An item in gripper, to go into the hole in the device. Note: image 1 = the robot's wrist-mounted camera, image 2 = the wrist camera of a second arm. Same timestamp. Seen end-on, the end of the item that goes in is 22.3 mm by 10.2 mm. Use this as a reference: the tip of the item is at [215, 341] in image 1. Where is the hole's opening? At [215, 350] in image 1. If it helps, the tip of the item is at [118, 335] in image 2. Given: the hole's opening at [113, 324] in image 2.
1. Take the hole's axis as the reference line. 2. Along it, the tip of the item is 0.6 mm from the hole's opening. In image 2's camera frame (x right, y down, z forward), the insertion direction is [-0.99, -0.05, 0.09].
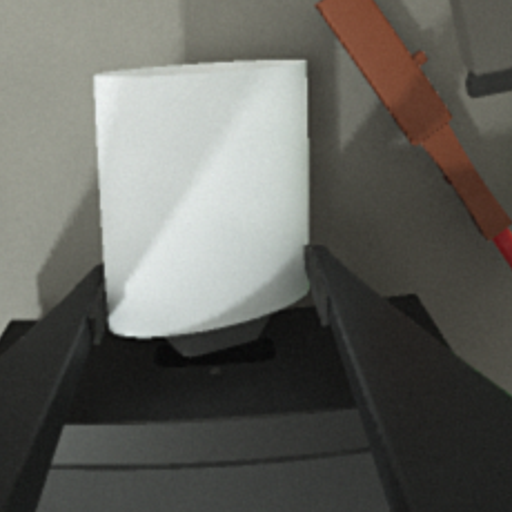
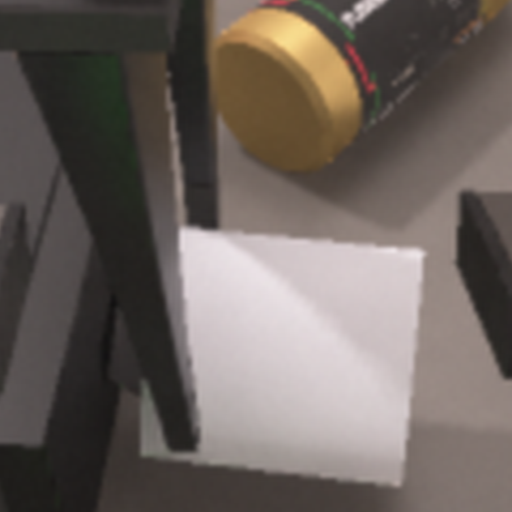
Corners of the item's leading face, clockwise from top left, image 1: [169, 343], [241, 325], [261, 338], [186, 358]
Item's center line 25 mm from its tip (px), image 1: [211, 227]
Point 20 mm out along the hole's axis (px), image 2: [217, 330]
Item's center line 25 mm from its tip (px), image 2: [246, 348]
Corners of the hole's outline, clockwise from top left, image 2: [120, 259], [126, 297], [106, 392], [99, 354]
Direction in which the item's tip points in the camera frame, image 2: [-0.99, -0.10, 0.11]
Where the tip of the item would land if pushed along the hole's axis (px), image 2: [115, 334]
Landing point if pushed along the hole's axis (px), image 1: [215, 343]
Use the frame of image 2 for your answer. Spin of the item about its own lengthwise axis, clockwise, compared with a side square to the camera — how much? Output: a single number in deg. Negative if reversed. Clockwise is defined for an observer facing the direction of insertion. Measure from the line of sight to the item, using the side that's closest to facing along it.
8
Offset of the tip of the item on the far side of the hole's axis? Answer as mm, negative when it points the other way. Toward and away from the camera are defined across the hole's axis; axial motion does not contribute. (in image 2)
2.5
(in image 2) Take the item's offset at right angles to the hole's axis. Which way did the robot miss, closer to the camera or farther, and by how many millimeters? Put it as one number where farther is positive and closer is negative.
+2.5 mm
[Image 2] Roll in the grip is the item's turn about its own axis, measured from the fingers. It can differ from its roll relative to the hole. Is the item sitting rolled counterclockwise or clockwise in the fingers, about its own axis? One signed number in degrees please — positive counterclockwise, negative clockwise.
30
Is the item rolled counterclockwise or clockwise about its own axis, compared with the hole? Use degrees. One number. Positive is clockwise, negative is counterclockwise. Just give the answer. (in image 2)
-29
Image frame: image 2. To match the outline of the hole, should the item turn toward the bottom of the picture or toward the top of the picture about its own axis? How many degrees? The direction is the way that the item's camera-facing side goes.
29° up
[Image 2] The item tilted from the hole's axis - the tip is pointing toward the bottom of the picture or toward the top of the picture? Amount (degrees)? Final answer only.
3° up
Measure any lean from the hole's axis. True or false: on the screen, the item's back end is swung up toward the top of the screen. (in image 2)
False
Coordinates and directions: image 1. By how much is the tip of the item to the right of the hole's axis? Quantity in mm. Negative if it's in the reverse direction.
0.1
